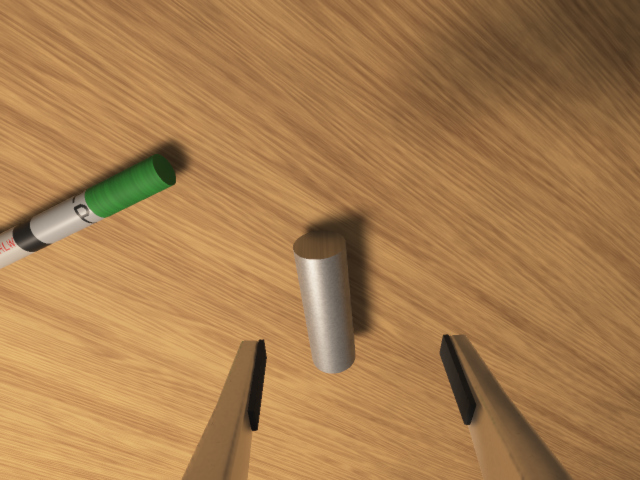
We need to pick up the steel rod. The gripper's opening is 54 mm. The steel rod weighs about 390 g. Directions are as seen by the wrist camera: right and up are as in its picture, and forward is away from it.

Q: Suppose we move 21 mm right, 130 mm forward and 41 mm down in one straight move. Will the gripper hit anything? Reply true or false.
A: true
